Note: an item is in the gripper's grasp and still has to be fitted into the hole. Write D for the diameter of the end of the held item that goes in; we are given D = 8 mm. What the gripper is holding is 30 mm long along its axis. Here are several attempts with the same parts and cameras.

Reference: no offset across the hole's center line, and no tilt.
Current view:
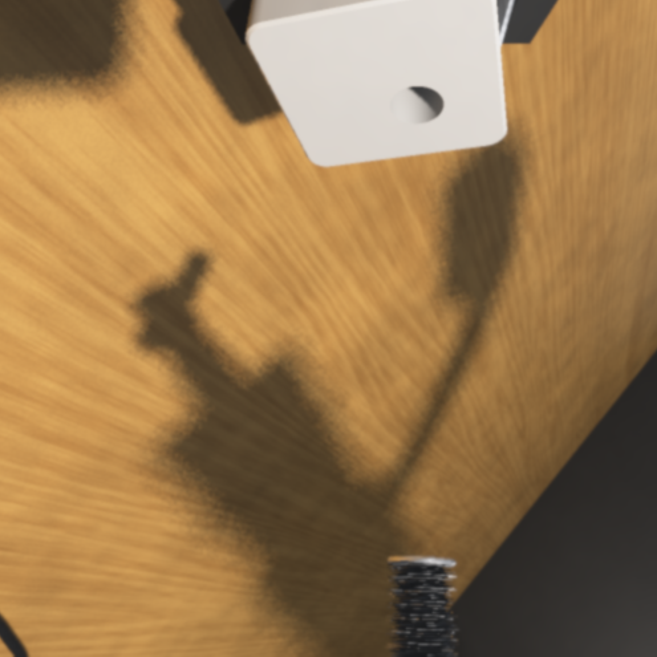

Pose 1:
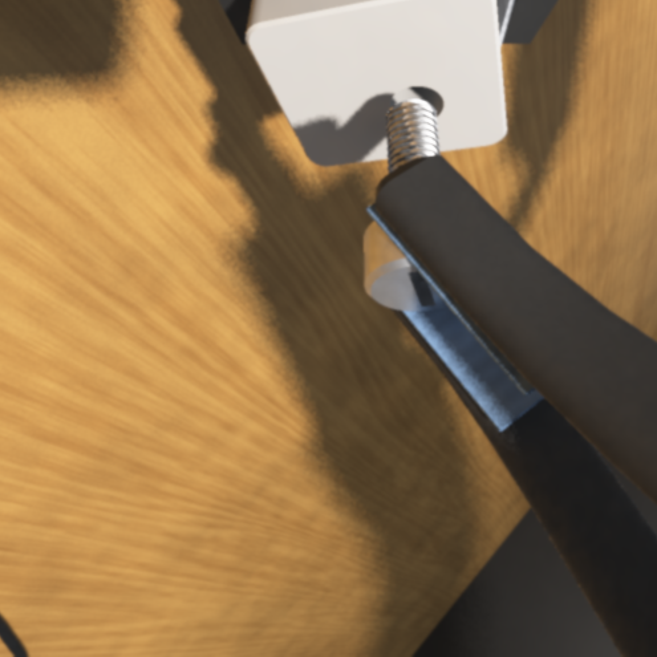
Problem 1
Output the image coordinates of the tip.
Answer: [411, 115]

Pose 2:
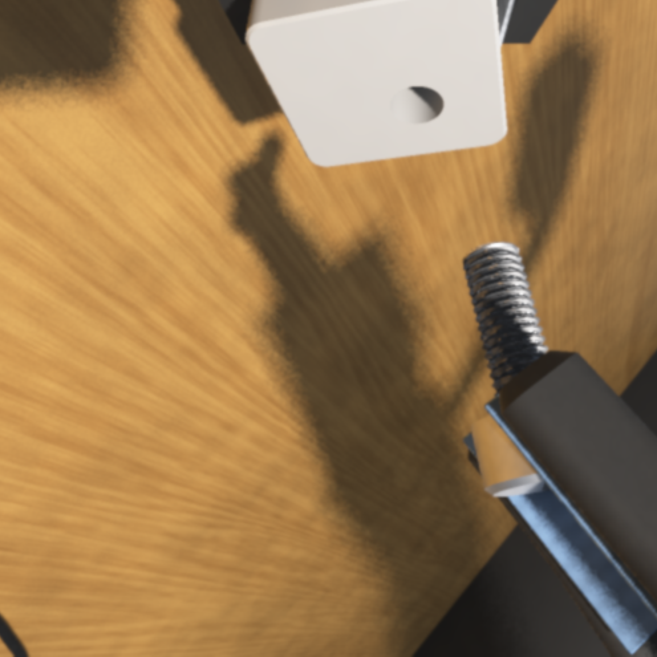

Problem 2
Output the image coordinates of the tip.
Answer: [489, 255]

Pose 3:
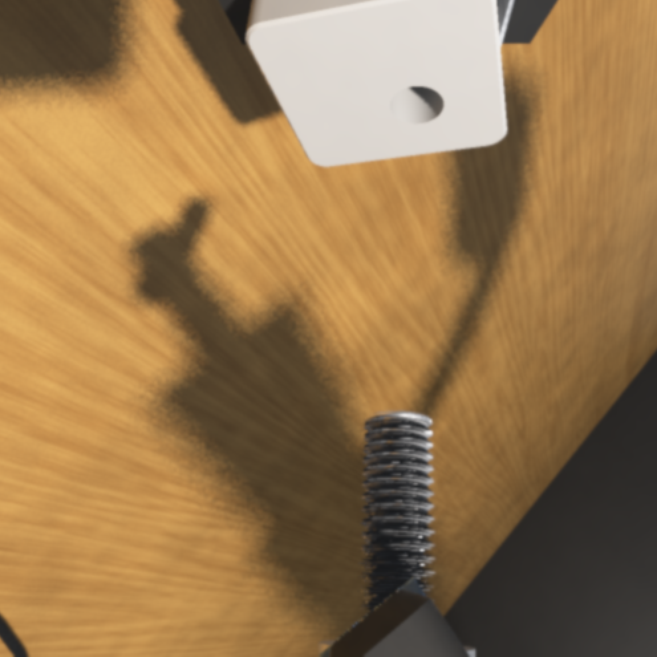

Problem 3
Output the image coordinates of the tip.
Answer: [398, 419]

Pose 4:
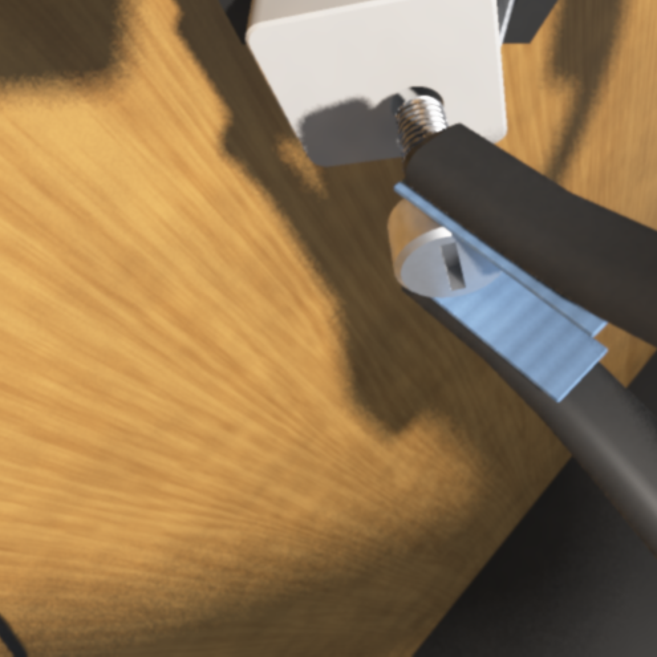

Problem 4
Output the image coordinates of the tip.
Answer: [419, 115]

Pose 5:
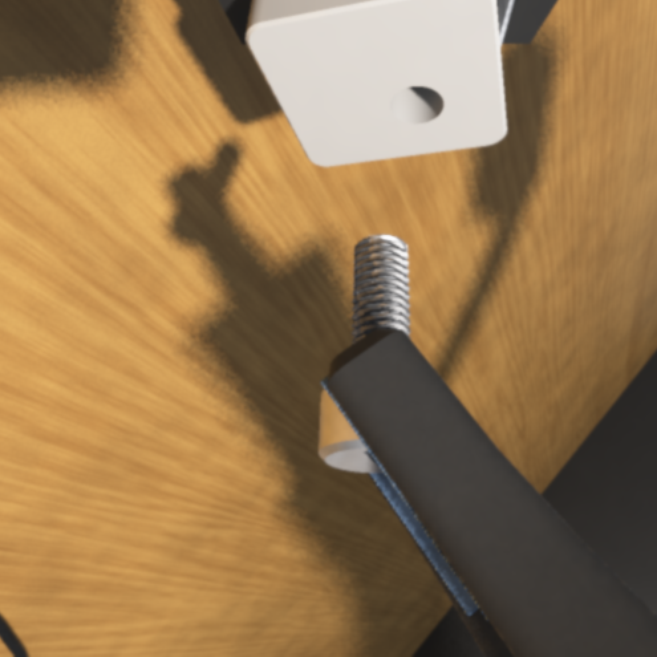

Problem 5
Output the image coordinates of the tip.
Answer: [380, 247]

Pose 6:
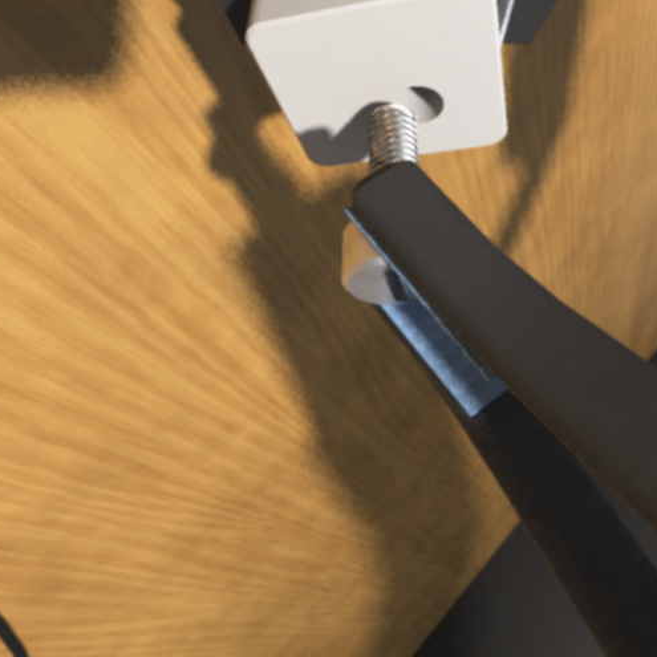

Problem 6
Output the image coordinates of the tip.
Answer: [392, 119]

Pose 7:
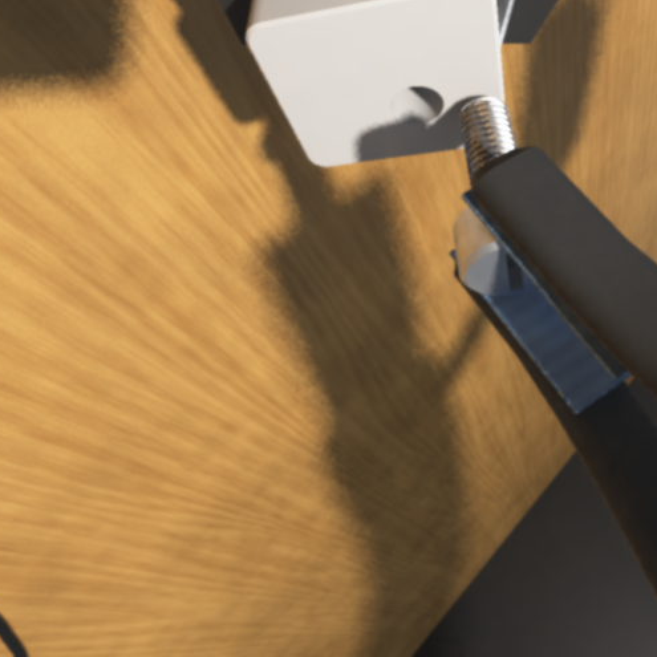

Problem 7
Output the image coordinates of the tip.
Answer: [483, 113]
